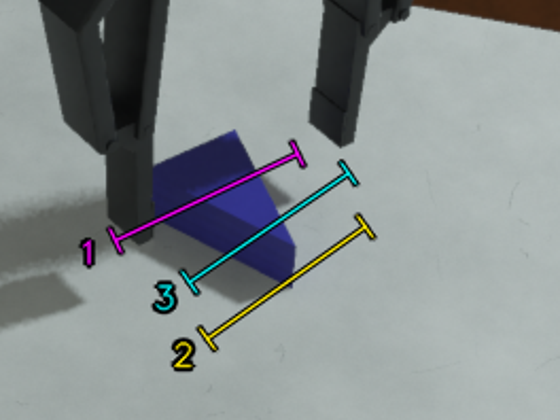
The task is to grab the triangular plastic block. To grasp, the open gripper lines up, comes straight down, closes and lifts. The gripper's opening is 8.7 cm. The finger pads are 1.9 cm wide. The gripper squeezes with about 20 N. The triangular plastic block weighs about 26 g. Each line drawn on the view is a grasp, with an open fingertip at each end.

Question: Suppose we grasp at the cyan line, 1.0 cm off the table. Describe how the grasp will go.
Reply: It's held firmly, and lifts cleanly.
